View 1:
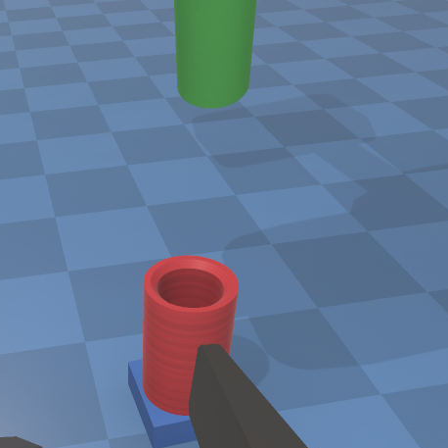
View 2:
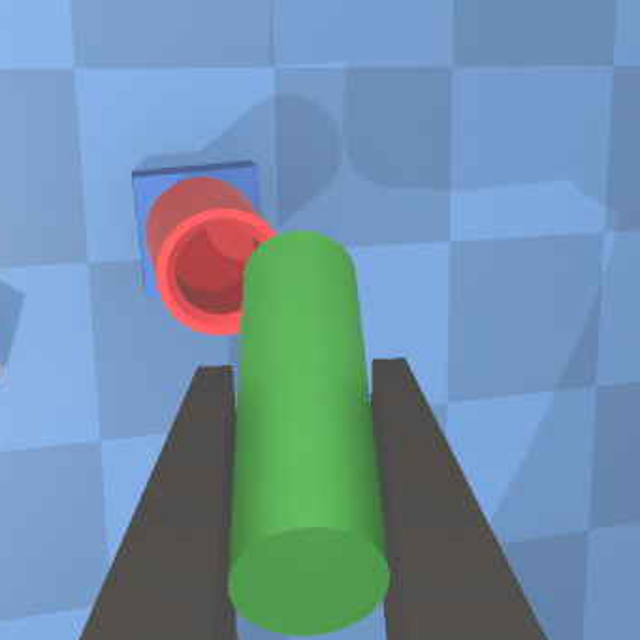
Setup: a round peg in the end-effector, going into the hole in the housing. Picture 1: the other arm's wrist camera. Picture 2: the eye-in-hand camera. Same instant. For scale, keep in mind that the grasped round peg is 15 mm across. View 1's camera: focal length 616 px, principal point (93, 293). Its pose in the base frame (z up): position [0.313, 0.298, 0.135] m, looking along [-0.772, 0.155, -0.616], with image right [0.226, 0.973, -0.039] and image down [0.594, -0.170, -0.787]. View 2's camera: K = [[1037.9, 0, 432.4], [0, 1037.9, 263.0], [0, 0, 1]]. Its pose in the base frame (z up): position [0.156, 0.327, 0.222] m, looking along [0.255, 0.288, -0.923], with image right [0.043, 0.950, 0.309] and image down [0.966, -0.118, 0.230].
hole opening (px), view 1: (190, 282)
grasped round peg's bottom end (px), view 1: (212, 83)
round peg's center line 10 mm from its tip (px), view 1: (213, 42)
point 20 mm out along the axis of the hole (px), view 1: (196, 209)
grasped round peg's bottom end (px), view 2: (300, 278)
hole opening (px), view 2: (223, 272)
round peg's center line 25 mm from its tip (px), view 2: (303, 400)
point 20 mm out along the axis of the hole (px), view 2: (239, 303)
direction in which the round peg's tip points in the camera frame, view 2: [-0.12, -0.54, 0.83]
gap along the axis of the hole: 44.3 mm
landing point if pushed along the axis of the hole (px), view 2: (251, 216)
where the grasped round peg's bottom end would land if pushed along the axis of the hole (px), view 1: (199, 257)

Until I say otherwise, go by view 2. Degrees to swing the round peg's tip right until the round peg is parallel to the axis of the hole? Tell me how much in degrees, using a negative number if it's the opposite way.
-10

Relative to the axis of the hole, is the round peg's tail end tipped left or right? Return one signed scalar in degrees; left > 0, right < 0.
10

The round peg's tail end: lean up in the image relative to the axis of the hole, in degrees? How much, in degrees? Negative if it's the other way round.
-19

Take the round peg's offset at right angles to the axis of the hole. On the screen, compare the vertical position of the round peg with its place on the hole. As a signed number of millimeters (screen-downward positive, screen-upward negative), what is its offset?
-9.7 mm

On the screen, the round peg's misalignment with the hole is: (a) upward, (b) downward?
(a) upward
